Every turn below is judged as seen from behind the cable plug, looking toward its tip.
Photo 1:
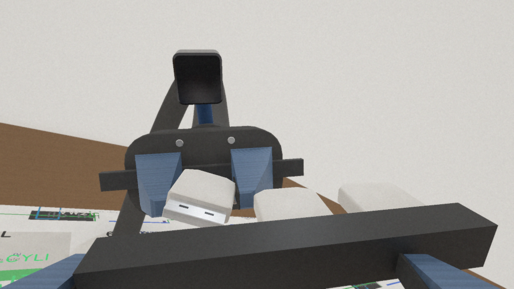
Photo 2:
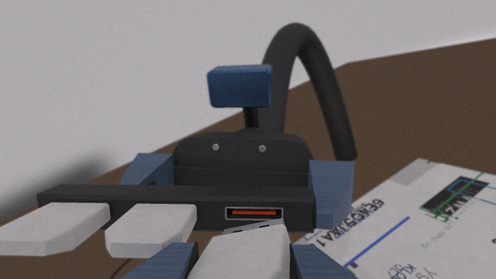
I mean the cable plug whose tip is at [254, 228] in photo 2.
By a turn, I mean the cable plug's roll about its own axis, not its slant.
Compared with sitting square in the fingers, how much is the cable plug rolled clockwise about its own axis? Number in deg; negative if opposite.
-18
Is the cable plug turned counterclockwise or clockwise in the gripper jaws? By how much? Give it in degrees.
18° counterclockwise
